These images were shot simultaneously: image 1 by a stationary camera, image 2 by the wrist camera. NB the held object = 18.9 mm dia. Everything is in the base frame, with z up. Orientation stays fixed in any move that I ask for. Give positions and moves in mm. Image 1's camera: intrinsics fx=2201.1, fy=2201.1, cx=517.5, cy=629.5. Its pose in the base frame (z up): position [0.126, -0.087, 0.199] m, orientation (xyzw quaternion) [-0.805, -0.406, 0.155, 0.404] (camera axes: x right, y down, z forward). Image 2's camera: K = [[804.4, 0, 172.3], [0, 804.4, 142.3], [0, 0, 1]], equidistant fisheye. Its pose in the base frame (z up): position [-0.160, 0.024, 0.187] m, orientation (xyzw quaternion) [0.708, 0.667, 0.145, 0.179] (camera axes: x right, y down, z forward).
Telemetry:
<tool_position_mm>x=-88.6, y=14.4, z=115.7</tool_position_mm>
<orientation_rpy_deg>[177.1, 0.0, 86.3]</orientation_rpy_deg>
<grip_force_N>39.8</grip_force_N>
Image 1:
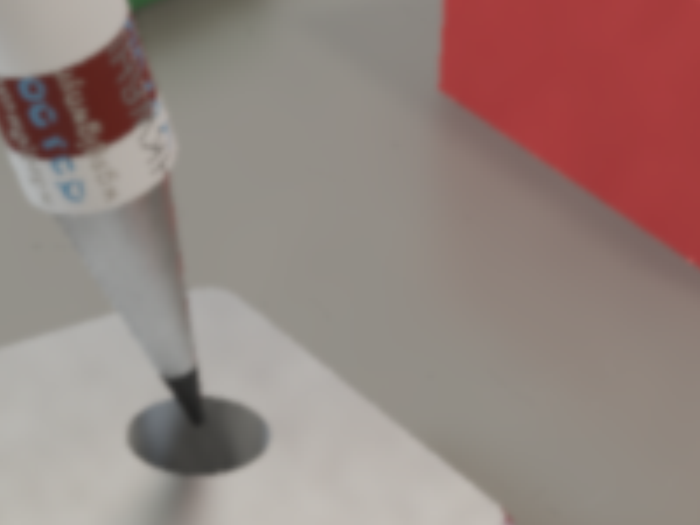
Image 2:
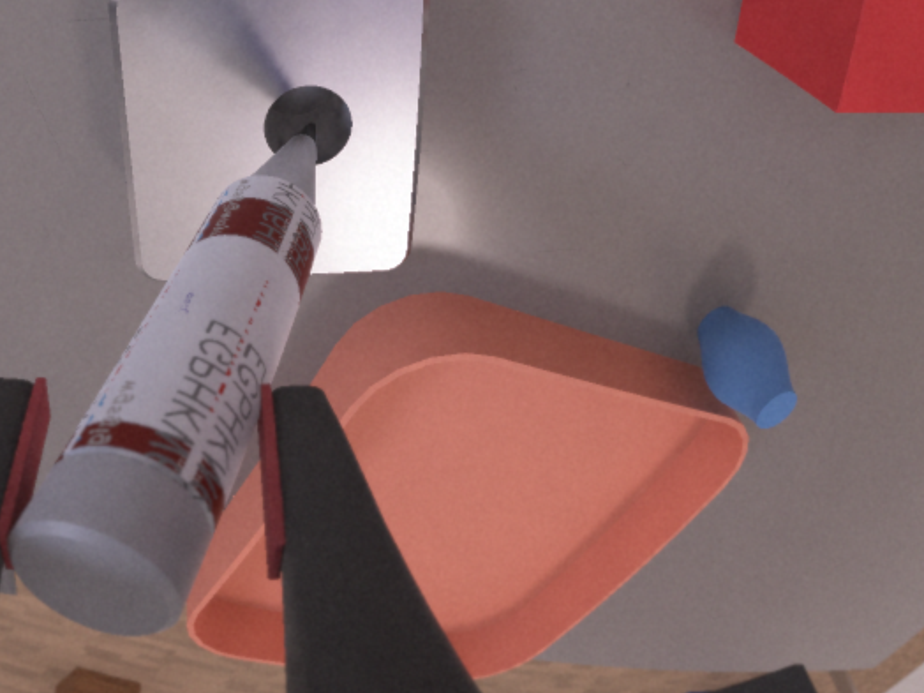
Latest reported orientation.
[177.1, 0.0, 86.3]
